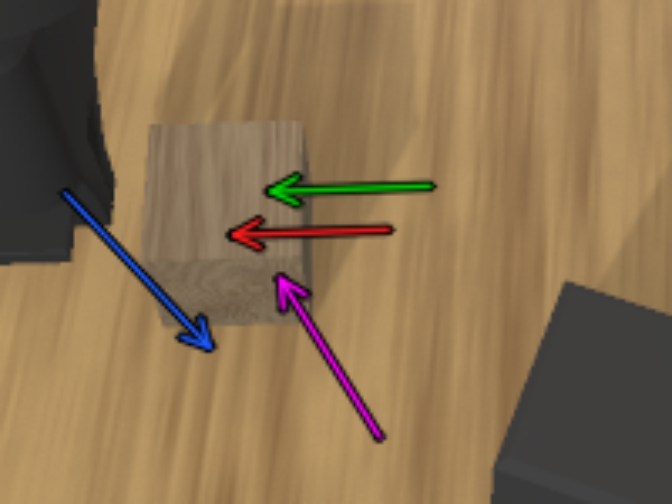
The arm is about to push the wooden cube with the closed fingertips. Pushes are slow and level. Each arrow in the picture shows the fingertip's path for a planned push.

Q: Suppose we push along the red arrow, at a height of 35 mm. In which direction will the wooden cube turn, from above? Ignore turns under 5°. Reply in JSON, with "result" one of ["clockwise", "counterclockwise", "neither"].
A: {"result": "clockwise"}
